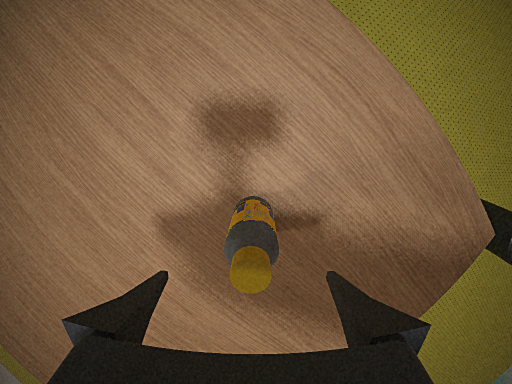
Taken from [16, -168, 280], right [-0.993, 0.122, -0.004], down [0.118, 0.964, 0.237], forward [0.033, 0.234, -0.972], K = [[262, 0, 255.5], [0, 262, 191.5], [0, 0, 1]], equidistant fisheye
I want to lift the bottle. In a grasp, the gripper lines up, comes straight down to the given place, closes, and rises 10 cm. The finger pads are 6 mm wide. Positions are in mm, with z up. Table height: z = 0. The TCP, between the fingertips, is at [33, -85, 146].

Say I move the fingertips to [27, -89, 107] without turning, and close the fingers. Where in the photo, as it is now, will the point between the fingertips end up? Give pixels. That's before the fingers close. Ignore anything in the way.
[254, 242]

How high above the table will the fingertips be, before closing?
107 mm

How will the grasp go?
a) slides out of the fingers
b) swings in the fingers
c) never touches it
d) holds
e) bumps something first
a
